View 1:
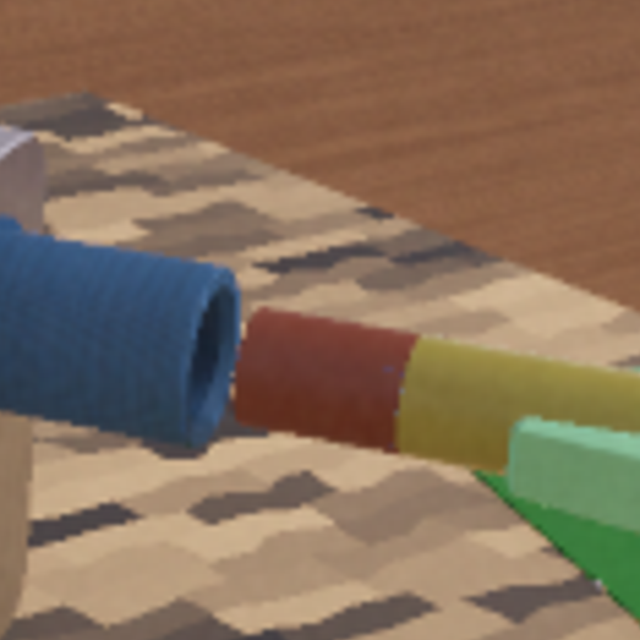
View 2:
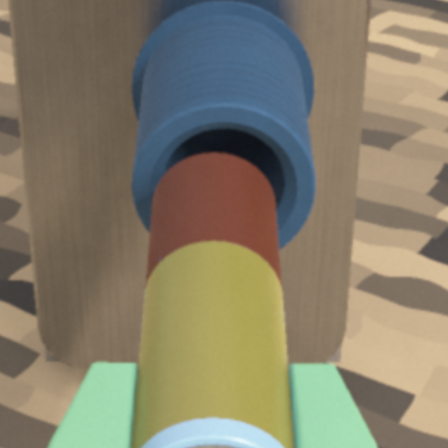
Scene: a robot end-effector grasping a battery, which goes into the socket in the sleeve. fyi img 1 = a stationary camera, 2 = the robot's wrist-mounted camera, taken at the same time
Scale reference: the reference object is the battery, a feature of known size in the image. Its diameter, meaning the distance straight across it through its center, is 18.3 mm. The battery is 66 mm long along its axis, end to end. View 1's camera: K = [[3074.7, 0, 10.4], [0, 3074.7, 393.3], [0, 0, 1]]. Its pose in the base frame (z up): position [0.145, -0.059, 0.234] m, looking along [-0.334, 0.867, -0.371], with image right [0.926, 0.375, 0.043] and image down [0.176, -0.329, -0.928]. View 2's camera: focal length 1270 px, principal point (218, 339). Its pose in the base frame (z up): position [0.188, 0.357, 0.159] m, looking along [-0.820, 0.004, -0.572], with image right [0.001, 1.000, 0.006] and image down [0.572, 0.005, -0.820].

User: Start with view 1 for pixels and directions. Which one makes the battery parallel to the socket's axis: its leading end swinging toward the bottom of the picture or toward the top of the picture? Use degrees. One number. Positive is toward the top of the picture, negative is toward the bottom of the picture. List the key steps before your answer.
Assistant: Leading end at (250, 365)
30 mm back along its center line: (444, 401)
If it were straight, that would be at (444, 401)
The difference has a component of 0.0 px toward the bottom of the picture
At about 6.79 px/mm, that's 0.0 / 6.79 = 0.0 mm
Its rear end leans asin(0.0 / 30) = 0° that way
Answer: 0
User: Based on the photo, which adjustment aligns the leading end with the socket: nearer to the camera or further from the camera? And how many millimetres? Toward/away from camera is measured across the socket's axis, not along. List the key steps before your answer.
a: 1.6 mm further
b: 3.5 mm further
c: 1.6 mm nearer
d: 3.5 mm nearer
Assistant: View 1: leading end at (250, 365), socket at (212, 358)
View 2: leading end at (214, 207), socket at (223, 189)
Let g be the gap along the axis, d the offset away from view 1's camera, and s the offset downward in view 1
s ≈ 0.1 mm
In view 1 it looks 5.7 mm out along the axis: 0.96 g + 0.27 d = 5.7
In view 2 it looks -1.5 mm across the axis (right is positive): 0.92 d - 0.39 s = -1.5
Solving: g = 6.4 mm, d = -1.6 mm
Answer: a
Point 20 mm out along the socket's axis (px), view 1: (339, 381)
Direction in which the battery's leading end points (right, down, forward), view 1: [-0.93, -0.18, 0.33]
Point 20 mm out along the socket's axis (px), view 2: (224, 257)
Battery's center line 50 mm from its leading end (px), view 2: (213, 416)
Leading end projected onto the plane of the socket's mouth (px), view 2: (214, 186)
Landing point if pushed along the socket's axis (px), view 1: (209, 358)
